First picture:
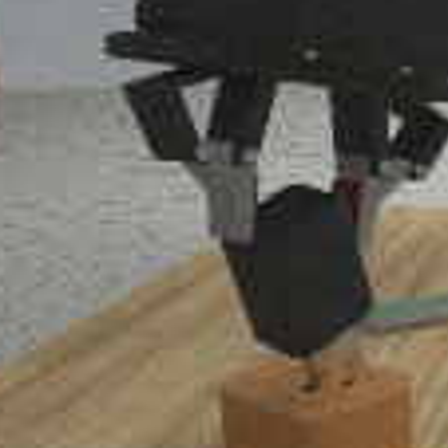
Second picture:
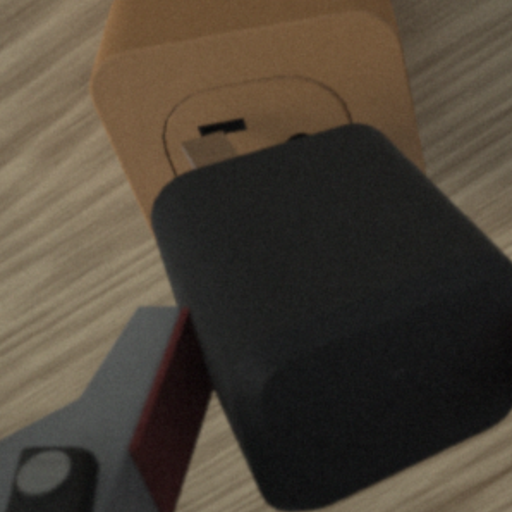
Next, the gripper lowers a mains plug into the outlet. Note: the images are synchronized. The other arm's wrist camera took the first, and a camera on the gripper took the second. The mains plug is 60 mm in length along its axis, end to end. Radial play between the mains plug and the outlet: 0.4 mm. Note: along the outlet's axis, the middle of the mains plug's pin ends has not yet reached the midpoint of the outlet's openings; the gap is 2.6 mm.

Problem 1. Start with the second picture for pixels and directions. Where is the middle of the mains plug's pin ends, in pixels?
(243, 165)

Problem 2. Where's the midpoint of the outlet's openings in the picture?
(265, 154)

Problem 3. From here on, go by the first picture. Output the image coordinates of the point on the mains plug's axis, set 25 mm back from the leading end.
(311, 309)

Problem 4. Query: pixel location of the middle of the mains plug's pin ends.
(331, 372)

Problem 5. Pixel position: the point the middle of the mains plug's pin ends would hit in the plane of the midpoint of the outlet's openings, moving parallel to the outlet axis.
(331, 379)

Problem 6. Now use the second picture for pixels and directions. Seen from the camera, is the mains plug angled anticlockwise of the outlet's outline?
No

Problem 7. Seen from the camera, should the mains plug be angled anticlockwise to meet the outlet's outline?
Yes

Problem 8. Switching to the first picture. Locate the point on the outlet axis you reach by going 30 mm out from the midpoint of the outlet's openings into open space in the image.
(317, 293)

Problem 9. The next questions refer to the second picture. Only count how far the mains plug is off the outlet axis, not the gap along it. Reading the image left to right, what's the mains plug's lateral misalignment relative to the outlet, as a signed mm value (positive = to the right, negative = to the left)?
-3.4 mm

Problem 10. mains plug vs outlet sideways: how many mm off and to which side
3.4 mm, left

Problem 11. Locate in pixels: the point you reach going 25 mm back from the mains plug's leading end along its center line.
(297, 243)

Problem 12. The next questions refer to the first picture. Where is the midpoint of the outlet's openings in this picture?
(323, 382)

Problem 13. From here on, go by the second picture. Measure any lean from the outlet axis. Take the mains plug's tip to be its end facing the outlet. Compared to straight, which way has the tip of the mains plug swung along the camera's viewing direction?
Away from the camera

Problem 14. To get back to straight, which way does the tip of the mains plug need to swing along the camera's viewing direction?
Toward the camera

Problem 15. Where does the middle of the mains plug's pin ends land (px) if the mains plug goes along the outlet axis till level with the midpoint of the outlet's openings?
(244, 156)

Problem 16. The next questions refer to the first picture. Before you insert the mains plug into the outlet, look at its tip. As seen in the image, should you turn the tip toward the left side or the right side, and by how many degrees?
The left side, 11.7 degrees
